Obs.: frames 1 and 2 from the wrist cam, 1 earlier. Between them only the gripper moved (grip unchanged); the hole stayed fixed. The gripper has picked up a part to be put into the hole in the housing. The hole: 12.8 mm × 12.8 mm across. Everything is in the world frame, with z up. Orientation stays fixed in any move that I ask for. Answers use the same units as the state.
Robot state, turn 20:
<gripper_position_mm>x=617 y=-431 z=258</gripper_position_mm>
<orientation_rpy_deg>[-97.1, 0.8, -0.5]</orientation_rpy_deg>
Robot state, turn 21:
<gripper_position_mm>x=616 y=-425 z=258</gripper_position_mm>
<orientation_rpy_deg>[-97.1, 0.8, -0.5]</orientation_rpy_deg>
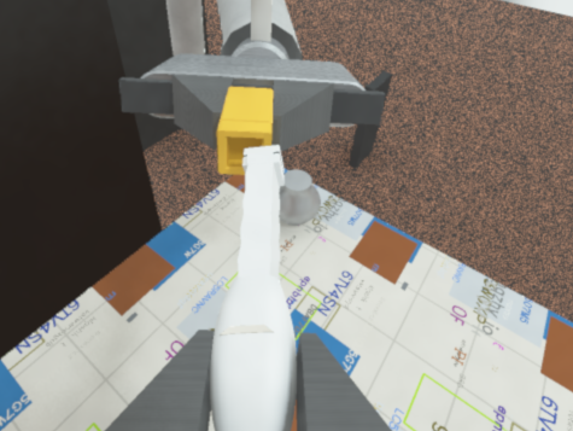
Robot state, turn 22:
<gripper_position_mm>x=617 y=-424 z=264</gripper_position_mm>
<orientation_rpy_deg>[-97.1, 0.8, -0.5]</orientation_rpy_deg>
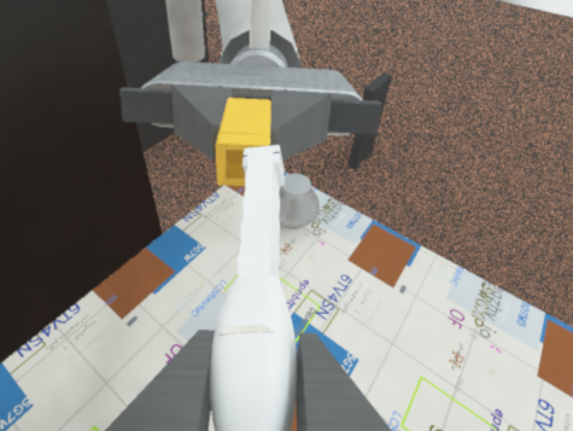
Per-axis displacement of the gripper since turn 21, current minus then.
x=1 y=1 z=6
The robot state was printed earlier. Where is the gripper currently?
x=617 y=-424 z=264
